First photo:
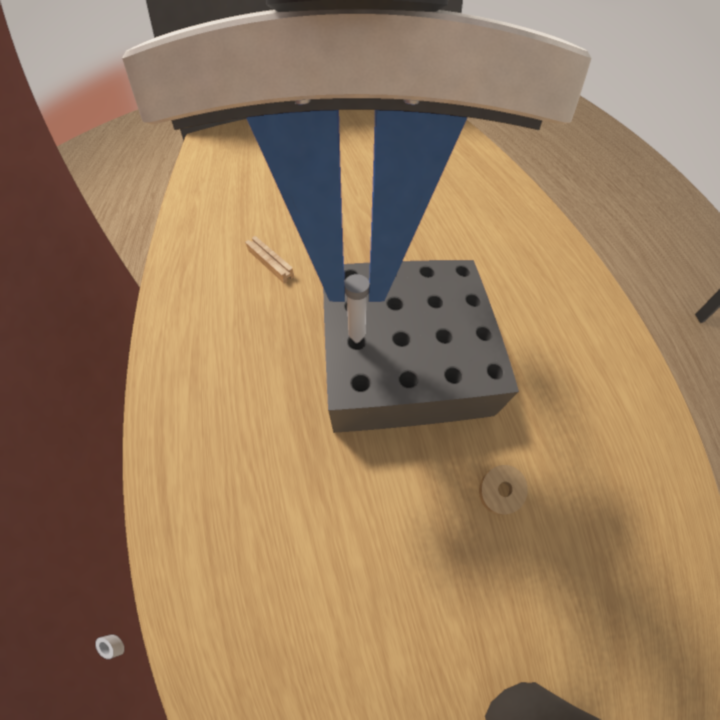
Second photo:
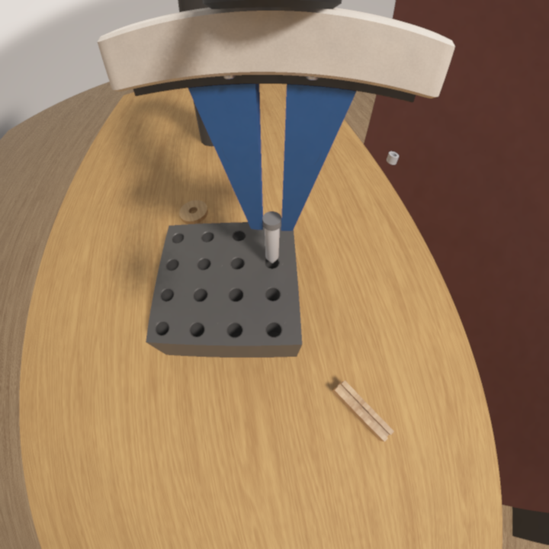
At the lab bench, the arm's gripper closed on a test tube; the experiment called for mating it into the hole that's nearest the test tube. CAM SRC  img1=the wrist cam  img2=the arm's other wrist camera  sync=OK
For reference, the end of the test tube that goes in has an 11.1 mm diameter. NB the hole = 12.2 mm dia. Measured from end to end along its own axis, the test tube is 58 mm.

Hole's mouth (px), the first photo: [356, 341]
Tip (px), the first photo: [356, 340]
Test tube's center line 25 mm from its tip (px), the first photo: [356, 319]
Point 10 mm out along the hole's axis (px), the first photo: [356, 333]
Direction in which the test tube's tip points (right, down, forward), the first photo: [0.00, 0.50, 0.86]
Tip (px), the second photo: [272, 261]
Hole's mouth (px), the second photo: [272, 262]
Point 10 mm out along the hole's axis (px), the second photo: [272, 256]
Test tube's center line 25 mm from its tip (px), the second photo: [272, 245]
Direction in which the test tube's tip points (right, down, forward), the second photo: [0.00, 0.50, 0.86]
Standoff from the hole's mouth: 1.1 mm
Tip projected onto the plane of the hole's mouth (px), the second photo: [272, 262]
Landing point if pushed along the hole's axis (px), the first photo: [356, 341]
